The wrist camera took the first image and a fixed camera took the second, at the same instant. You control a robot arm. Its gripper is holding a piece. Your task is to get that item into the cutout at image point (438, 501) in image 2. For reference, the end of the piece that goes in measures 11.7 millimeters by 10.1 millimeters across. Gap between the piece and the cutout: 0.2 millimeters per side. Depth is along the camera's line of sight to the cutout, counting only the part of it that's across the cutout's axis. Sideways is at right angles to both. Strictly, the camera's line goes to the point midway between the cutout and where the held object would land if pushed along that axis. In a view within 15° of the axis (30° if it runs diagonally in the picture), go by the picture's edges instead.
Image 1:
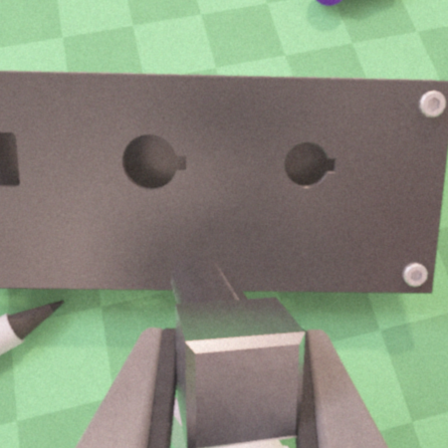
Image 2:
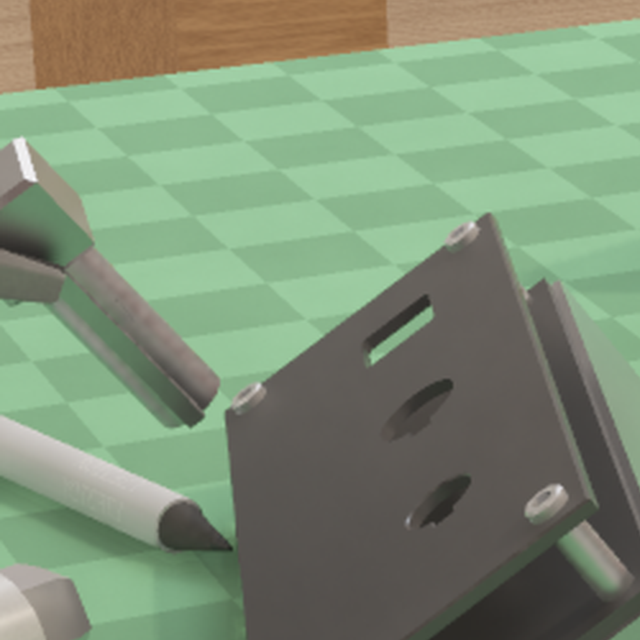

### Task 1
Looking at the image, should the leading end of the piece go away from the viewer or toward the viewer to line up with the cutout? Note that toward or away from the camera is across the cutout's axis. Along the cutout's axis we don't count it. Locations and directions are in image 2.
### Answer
toward
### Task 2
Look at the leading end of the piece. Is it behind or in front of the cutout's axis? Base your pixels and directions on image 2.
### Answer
behind
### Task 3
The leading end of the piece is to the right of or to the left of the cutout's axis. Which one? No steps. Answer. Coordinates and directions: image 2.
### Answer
left
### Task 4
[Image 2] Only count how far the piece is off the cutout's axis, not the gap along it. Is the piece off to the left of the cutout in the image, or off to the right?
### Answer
It's off to the left.
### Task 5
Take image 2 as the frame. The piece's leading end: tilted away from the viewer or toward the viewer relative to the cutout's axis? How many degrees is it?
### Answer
12° away
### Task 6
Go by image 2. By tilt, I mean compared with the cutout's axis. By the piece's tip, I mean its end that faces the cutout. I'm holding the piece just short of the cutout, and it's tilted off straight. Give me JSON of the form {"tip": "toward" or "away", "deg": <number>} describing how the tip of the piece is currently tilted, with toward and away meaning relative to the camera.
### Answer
{"tip": "away", "deg": 12}
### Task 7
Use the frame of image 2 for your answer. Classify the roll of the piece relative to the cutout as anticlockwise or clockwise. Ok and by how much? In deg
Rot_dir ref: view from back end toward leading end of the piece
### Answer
0°
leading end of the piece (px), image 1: (196, 279)
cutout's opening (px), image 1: (306, 165)
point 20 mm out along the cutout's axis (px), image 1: (320, 174)
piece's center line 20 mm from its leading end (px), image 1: (213, 317)
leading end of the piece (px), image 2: (190, 400)
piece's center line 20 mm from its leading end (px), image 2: (98, 306)
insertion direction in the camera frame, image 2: [0.55, 0.75, 0.37]
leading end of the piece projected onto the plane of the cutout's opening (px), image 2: (305, 530)
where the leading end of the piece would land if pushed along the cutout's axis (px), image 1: (204, 247)
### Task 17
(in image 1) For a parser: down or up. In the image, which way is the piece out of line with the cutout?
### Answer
down
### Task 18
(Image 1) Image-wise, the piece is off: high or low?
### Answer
Low
